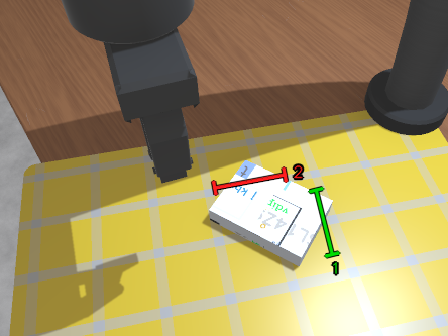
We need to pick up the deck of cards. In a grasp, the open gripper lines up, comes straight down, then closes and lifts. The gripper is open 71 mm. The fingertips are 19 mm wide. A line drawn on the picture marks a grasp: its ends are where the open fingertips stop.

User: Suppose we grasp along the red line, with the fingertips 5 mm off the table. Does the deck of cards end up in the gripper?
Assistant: No.
